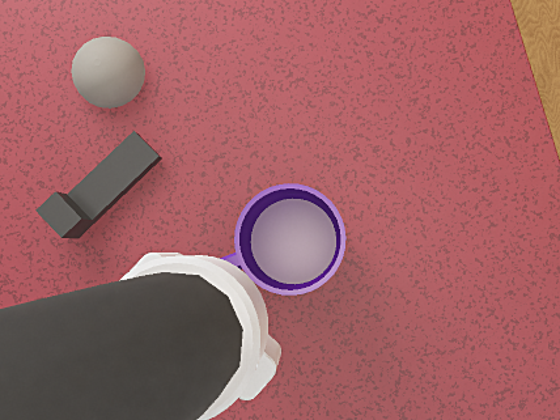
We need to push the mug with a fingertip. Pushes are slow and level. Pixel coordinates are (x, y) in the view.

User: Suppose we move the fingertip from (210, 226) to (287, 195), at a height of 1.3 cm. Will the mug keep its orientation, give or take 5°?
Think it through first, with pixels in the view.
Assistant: In the view, it goes mostly right.
The center of mass is at (285, 243).
The push's line passes above the center of mass.
Pushing right, above the center of mass, turns it clockwise.
Answer: No
